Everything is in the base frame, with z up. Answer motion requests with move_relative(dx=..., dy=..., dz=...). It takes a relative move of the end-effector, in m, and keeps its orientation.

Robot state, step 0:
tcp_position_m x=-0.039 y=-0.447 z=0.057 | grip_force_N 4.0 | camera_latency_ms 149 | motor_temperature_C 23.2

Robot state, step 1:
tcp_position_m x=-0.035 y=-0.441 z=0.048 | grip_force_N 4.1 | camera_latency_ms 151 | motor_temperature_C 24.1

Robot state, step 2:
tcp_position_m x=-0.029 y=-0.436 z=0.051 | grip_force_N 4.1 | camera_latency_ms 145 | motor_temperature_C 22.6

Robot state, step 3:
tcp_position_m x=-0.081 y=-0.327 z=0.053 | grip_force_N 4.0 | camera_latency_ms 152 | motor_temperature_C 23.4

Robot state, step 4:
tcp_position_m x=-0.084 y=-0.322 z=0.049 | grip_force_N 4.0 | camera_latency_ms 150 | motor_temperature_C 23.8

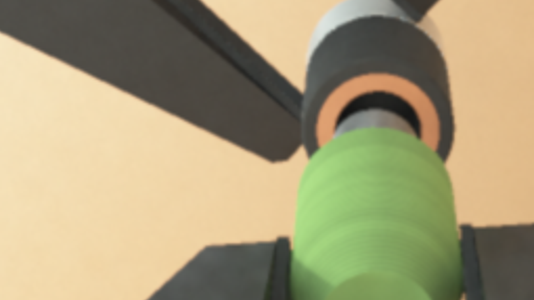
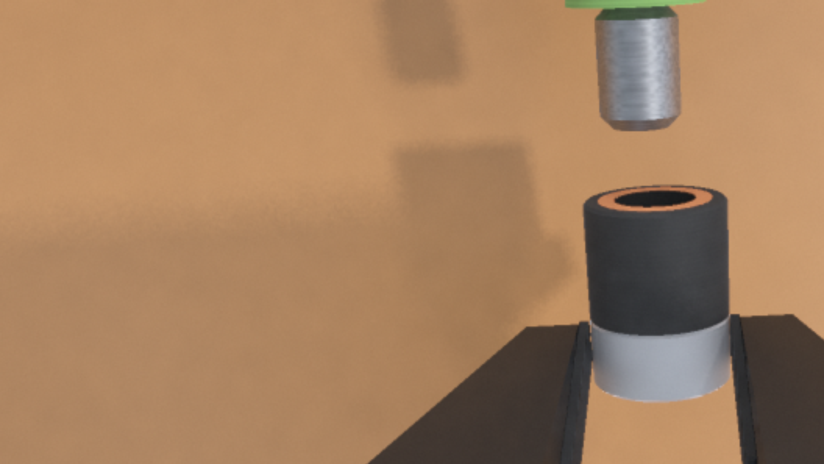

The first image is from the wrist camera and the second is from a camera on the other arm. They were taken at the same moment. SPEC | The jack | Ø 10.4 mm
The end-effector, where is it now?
x=-0.084 y=-0.322 z=0.049
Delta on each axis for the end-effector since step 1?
x=-0.049 y=0.119 z=0.001
